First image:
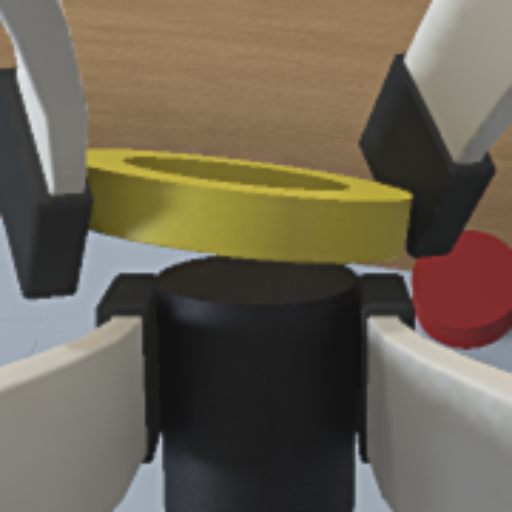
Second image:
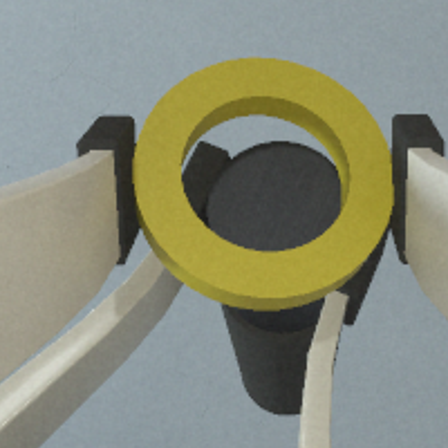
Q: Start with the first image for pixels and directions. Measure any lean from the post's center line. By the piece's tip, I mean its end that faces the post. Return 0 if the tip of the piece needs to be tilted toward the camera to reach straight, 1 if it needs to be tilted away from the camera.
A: 1
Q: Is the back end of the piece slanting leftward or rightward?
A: It slants rightward.
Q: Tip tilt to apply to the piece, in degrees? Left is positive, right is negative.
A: -7°
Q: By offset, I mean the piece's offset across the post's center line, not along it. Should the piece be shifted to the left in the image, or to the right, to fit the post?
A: It should be shifted to the right.
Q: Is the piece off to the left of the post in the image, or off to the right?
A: It's off to the left.
